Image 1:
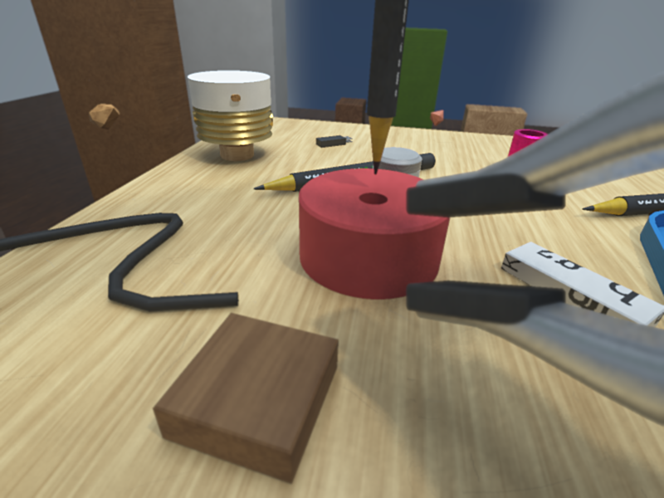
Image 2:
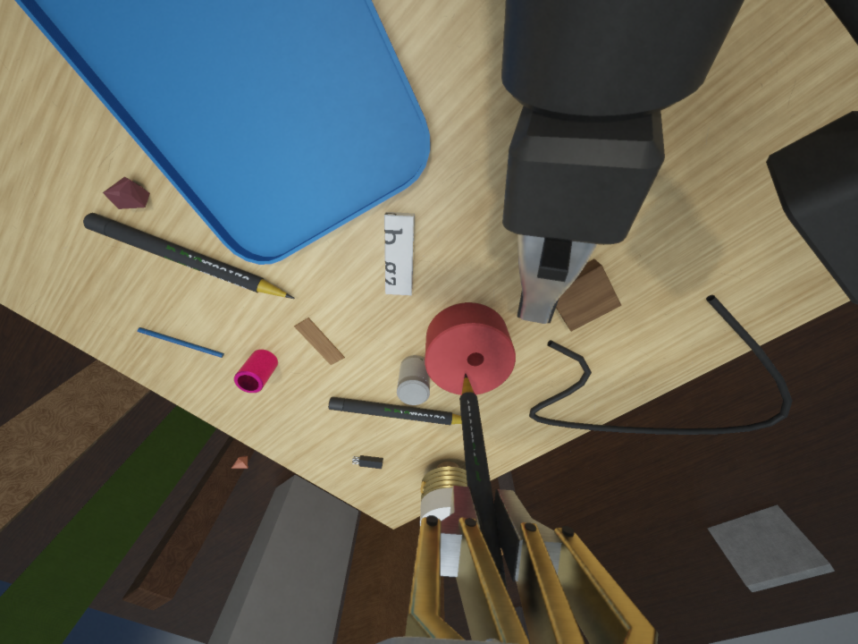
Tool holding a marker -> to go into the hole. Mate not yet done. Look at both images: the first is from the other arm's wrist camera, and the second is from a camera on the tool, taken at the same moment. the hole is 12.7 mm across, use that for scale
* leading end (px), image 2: [465, 373]

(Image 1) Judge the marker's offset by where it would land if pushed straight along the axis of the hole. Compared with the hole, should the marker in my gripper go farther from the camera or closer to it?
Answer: It should go closer to the camera.

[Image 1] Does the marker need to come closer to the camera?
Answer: Yes.
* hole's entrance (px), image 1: [373, 198]
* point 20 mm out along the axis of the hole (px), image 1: [377, 153]
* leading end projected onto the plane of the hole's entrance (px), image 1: [374, 188]
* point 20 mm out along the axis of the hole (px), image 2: [478, 376]
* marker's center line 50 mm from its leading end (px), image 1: [387, 50]
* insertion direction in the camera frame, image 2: [0.02, -0.51, 0.86]
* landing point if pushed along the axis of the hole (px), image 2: [464, 367]
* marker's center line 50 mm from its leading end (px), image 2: [471, 426]
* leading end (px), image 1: [375, 174]
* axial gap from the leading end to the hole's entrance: 7 mm
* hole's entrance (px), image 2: [475, 359]

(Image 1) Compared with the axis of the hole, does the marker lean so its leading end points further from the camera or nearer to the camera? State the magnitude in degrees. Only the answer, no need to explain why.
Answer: 0.0 deg

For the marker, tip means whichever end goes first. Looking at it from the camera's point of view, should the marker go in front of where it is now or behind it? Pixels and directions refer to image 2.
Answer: front

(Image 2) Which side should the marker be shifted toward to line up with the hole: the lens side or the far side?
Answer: the lens side
